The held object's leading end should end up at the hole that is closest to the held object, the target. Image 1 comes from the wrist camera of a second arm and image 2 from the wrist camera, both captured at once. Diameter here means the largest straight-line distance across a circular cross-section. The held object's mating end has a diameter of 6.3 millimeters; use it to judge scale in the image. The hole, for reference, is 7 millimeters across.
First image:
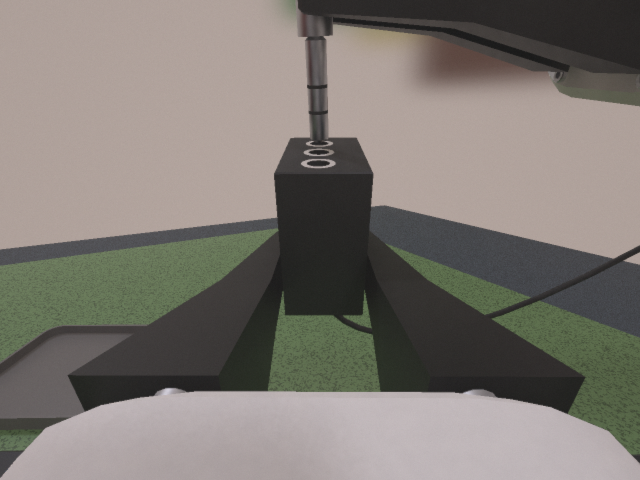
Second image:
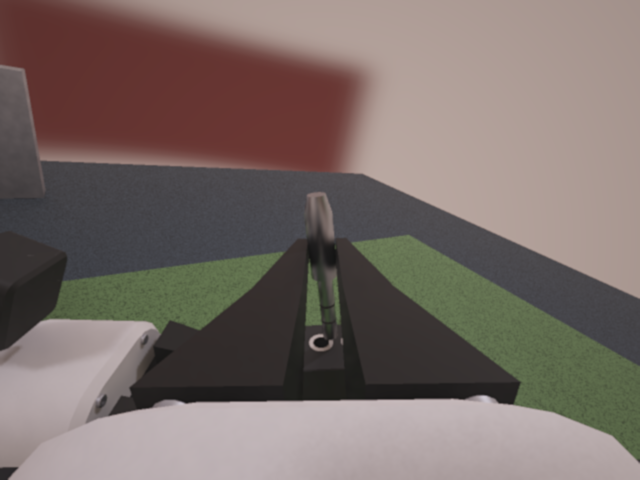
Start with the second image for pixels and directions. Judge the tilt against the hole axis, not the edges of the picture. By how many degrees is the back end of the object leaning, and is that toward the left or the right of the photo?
4.5°, toward the left.
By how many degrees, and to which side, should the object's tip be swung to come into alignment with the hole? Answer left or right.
4.5 degrees, left
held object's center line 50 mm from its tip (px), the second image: (319, 227)
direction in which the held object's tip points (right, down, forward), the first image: [0.04, 0.83, 0.55]
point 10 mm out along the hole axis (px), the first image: (318, 120)
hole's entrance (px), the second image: (321, 342)
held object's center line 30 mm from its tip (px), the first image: (315, 36)
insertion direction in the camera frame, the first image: [0.01, 0.87, 0.49]
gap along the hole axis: 3.0 mm
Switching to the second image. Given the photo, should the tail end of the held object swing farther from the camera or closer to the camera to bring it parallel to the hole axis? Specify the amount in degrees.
closer, 1.6 degrees
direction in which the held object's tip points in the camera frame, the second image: [0.09, 0.92, 0.37]
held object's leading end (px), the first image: (319, 140)
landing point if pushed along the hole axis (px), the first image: (319, 149)
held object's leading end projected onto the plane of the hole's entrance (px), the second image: (330, 342)
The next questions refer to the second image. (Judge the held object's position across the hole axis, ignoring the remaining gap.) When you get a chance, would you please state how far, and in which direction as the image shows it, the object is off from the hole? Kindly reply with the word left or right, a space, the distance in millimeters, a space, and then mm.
right 4.1 mm
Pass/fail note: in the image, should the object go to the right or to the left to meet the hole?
To the left
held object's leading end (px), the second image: (330, 336)
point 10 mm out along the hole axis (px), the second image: (320, 323)
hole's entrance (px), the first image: (319, 152)
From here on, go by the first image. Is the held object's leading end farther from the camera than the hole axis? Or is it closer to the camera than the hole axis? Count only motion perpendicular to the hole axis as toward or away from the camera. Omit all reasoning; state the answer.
farther
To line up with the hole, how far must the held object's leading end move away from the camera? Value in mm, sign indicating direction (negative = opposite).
-4.1
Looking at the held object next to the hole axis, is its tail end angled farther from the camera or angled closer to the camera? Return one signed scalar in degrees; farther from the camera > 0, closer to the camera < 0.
-4.4
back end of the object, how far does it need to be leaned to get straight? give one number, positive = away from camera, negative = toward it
+4.4°
